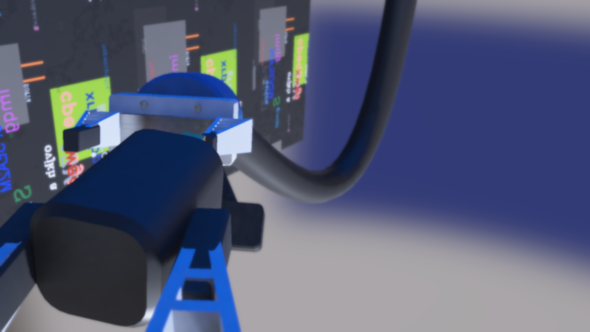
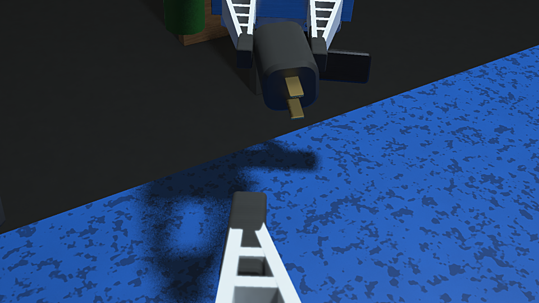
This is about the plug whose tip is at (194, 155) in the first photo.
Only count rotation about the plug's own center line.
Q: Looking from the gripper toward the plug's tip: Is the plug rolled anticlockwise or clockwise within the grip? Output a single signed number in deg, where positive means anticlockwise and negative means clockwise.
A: -5.8
